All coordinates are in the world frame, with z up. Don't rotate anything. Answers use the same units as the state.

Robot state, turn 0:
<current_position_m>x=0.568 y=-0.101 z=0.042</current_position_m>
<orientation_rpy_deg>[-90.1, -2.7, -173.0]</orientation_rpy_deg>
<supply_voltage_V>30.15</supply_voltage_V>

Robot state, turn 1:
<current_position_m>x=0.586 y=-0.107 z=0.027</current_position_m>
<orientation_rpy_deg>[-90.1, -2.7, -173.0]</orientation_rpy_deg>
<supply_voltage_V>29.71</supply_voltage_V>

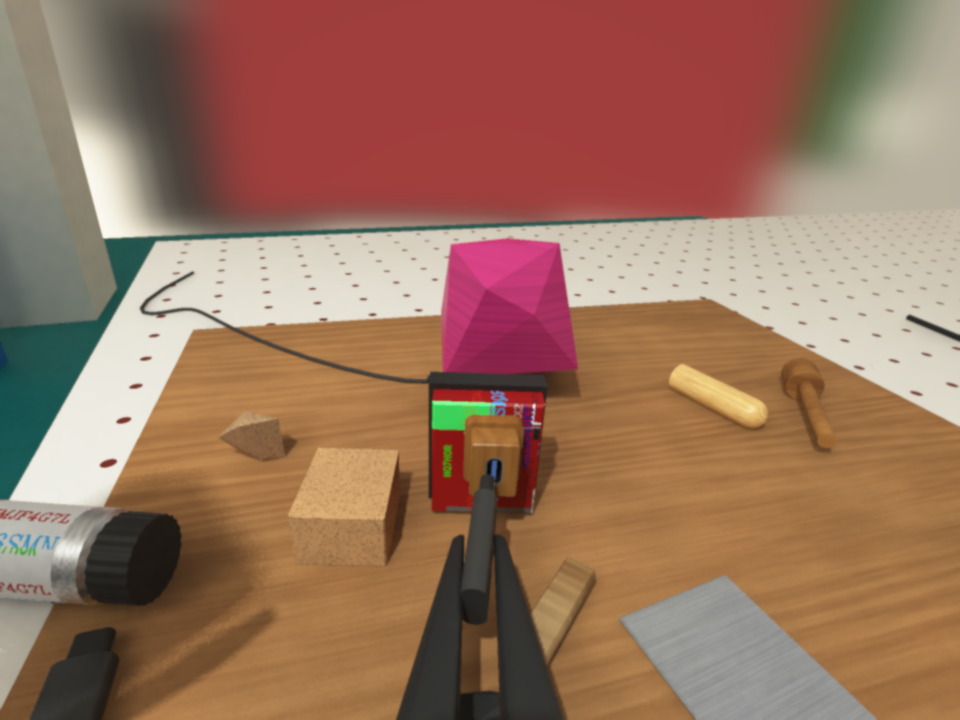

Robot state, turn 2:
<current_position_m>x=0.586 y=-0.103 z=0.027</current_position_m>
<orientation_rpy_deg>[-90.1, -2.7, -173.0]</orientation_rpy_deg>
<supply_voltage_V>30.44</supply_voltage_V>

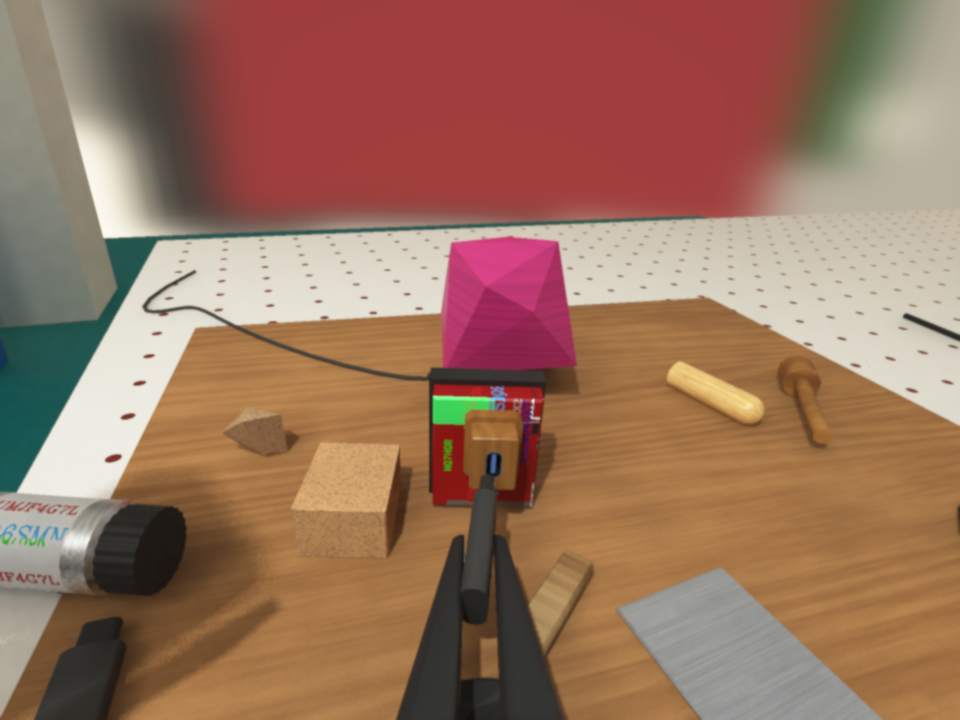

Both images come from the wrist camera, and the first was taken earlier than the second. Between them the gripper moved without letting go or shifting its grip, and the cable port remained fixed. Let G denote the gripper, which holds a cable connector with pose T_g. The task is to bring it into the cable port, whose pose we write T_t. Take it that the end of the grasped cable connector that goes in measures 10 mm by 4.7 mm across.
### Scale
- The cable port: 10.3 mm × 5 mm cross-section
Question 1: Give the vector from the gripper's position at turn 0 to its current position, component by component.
x=0.018 y=-0.002 z=-0.015
